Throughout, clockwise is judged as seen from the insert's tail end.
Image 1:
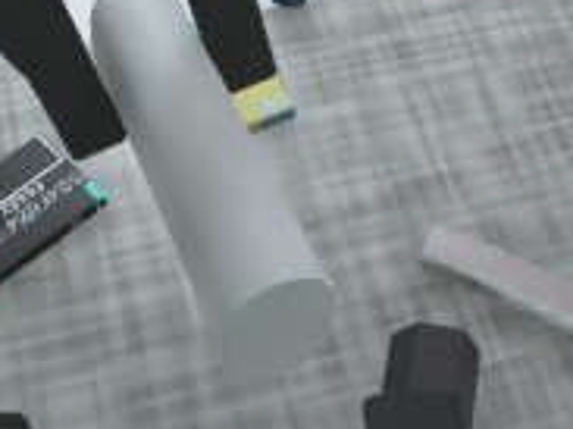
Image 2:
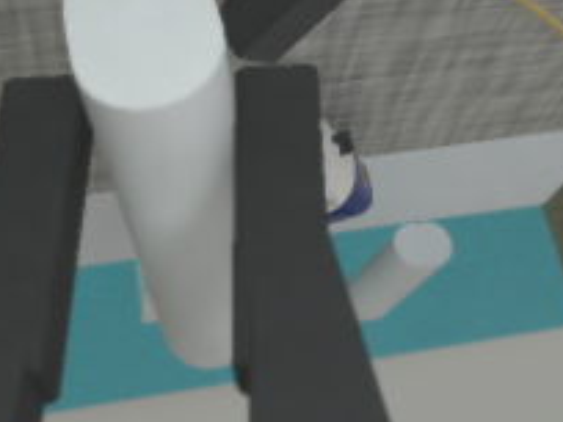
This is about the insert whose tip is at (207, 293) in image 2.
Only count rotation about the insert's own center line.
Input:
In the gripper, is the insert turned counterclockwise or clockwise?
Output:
counterclockwise
